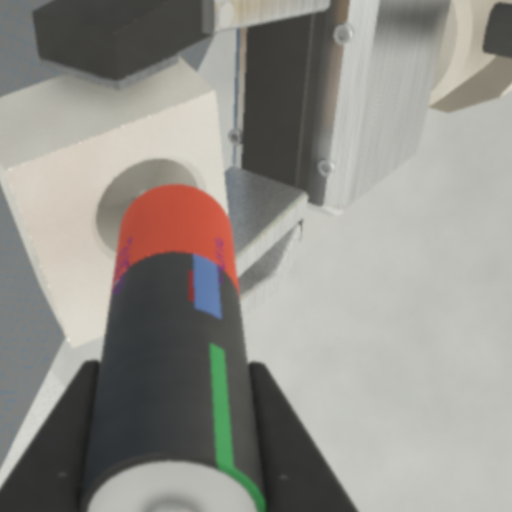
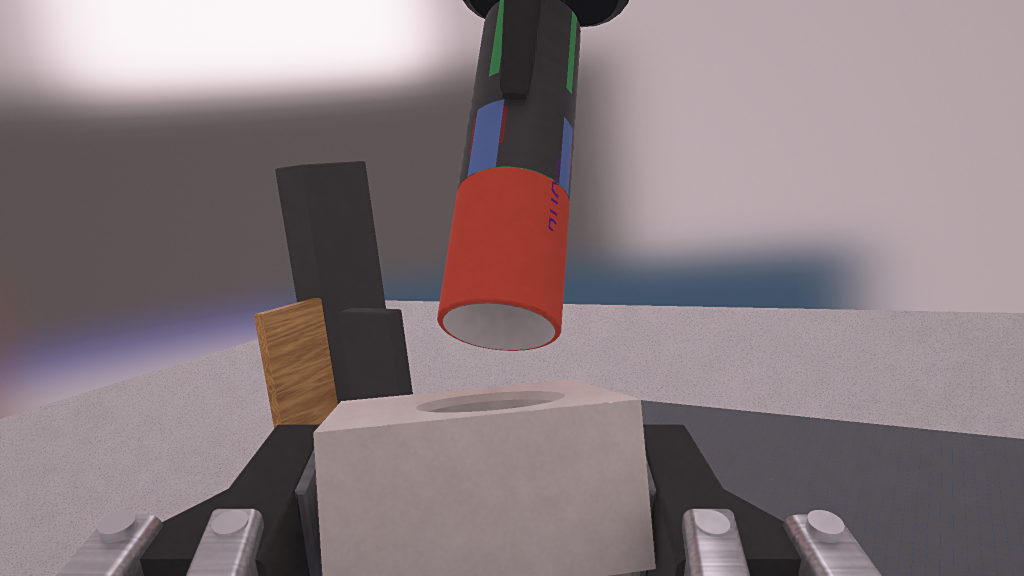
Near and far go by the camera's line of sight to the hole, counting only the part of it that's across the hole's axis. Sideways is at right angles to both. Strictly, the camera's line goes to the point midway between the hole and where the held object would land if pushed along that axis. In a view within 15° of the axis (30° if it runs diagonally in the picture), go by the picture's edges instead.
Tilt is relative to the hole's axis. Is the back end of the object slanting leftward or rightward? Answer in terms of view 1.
It slants leftward.

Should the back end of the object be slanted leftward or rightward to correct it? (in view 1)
It should be slanted rightward.

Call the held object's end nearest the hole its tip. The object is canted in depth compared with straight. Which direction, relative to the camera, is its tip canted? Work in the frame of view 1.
Away from the camera

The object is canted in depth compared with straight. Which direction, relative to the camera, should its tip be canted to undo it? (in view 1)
Toward the camera

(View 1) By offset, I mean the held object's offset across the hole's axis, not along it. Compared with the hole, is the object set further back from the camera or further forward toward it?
Further forward
